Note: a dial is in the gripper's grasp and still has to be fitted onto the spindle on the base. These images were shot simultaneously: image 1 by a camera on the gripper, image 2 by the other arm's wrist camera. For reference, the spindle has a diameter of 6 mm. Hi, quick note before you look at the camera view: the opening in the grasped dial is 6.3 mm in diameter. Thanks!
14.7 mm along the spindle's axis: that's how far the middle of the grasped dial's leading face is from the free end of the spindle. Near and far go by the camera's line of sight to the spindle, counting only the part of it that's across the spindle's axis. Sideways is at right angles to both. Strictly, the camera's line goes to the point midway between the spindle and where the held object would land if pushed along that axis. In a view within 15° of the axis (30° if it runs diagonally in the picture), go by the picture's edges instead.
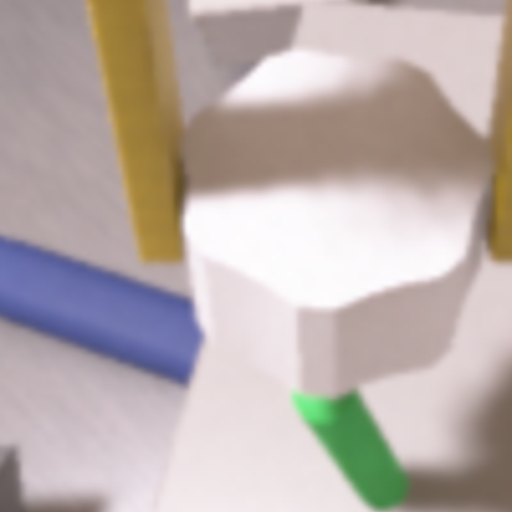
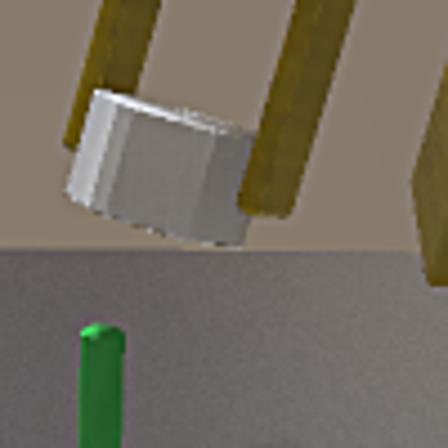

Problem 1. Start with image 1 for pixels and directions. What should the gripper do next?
Swing the dial's back end 14 degrees left, pivoting on its leading end. Shift the dial 6 mm left and 3 mm toward the camera. Then push it straight on.
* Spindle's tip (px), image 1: x=321, y=389
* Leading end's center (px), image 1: x=334, y=269
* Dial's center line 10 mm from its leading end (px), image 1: x=334, y=202
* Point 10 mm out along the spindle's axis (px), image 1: x=296, y=350
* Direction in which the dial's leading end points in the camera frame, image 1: [0.00, 0.57, 0.82]
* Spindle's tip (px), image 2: x=102, y=328
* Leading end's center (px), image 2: x=155, y=219
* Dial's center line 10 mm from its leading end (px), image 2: x=176, y=148
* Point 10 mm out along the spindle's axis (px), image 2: x=104, y=255
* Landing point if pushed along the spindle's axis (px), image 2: x=152, y=327
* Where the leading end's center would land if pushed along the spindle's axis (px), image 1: x=367, y=334
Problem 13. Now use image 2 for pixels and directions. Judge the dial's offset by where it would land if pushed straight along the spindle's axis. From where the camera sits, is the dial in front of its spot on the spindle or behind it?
behind
